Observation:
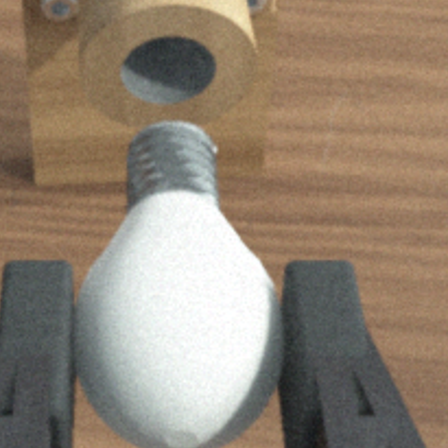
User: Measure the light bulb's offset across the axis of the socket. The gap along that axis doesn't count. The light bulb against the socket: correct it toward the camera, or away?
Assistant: toward the camera
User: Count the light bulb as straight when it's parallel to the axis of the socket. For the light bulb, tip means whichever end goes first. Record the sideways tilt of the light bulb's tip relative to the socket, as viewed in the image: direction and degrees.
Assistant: Right, 3°
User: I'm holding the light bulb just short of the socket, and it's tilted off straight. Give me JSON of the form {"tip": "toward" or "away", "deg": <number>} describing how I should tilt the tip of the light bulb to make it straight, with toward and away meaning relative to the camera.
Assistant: {"tip": "toward", "deg": 3}
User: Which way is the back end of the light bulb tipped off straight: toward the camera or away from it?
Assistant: The back end is tipped toward the camera.
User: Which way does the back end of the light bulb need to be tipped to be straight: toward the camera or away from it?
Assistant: The back end needs to be tipped away from the camera.
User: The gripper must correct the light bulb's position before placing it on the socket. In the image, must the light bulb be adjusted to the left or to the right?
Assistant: To the right
